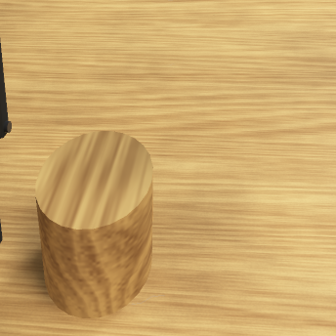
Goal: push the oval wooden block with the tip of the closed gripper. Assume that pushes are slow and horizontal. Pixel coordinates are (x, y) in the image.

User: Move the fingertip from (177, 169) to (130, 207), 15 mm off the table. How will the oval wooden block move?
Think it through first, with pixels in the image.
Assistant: In the image, it goes mostly left.
The center of mass is at (97, 220). Projected to the push's height, it's at (97, 233).
The push's line passes through the center of mass.
Pushing left, through the center of mass, slides it with almost no turn.
Answer: It slides along with almost no turn.
